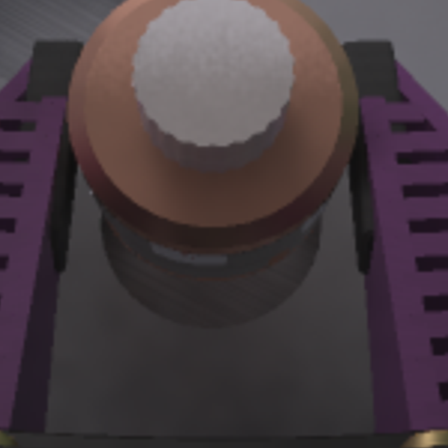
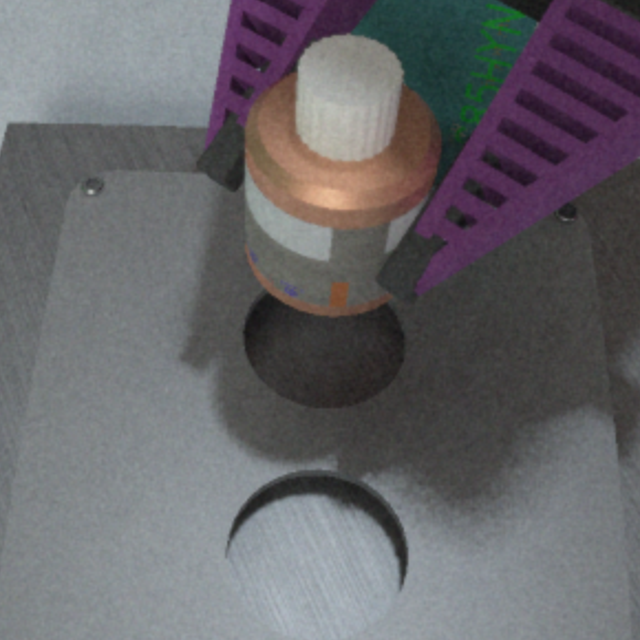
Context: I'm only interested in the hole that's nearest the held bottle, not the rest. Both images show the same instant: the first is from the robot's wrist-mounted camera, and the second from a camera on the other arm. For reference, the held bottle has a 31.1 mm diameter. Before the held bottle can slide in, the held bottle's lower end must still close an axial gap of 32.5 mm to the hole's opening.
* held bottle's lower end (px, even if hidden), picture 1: (212, 168)
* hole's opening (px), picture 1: (211, 221)
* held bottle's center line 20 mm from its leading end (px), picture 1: (212, 132)
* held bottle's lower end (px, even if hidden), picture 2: (330, 250)
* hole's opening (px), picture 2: (325, 335)
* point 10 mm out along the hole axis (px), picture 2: (328, 309)
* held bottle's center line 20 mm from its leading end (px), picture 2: (338, 180)
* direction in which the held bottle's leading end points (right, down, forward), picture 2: [0.00, 0.48, 0.88]
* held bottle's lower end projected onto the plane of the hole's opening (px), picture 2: (320, 340)
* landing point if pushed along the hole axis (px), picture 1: (212, 210)
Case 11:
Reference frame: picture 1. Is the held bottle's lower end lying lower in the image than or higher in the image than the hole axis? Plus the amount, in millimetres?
2 mm higher
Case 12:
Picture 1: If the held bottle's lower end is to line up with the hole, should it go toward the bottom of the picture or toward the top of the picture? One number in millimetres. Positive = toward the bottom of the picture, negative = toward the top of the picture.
2
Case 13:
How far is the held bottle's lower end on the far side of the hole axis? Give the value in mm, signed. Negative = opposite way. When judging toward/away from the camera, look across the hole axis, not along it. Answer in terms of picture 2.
-1
